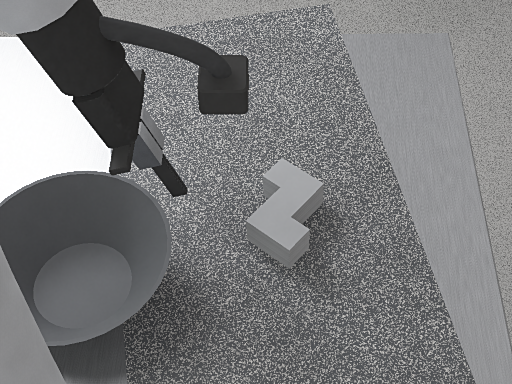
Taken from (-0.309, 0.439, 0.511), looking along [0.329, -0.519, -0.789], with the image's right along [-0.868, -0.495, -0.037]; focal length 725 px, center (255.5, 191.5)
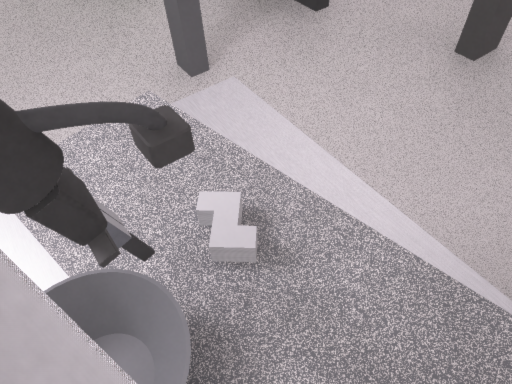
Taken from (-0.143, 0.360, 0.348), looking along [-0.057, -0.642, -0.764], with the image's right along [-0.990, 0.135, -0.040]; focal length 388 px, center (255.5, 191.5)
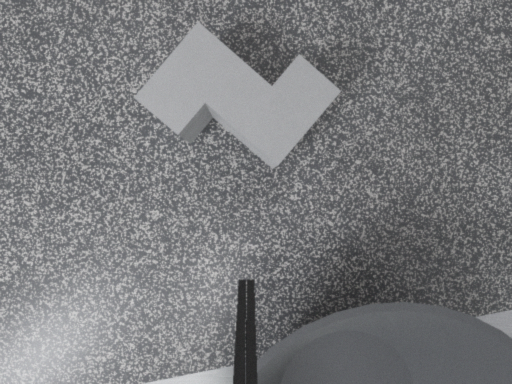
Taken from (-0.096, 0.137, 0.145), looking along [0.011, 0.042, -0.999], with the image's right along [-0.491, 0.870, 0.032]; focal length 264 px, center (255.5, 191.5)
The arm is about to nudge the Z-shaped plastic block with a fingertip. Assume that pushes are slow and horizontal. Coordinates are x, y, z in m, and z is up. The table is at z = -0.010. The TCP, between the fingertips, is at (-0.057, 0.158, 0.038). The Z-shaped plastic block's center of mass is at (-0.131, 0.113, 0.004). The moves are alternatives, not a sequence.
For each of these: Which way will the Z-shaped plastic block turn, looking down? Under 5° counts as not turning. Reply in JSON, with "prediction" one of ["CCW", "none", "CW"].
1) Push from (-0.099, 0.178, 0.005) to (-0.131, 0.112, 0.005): {"prediction": "none"}
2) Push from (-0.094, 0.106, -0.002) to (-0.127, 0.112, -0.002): {"prediction": "none"}
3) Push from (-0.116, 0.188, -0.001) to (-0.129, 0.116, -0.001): {"prediction": "none"}
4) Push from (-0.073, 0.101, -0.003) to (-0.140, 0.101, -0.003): {"prediction": "CW"}
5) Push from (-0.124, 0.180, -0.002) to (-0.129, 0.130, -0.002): {"prediction": "none"}
